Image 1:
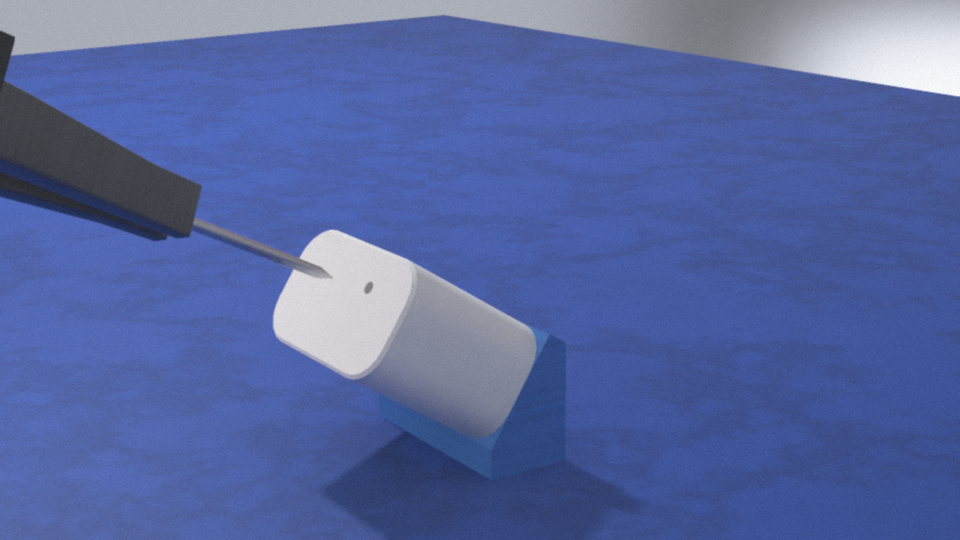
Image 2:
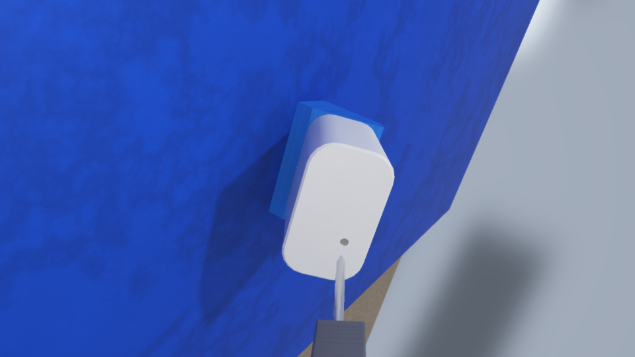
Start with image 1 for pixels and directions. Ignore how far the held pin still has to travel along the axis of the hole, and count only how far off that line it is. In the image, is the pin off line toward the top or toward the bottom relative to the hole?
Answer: Toward the bottom
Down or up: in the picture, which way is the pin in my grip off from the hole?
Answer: down
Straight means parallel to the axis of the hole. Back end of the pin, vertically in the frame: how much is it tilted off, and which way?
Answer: 6°, down
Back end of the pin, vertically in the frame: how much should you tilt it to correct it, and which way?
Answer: 6°, up
